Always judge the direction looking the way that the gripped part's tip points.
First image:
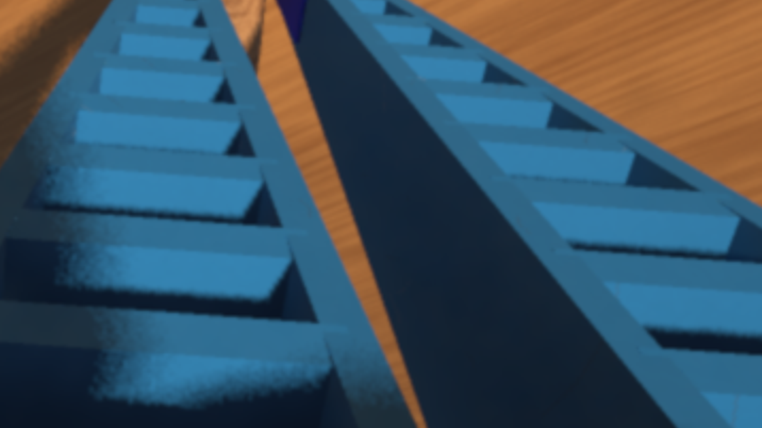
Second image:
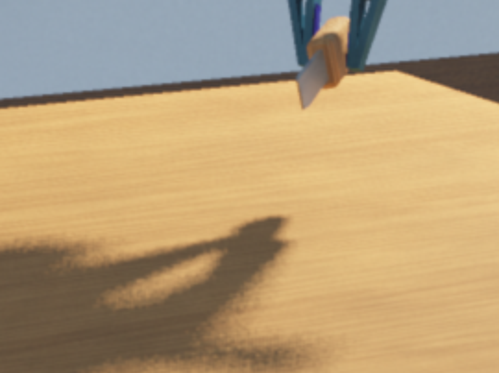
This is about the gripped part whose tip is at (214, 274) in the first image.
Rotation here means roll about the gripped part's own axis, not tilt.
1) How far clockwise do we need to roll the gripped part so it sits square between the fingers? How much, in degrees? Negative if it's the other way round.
-12
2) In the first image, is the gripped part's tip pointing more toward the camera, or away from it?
Away
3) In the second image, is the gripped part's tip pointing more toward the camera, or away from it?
Toward
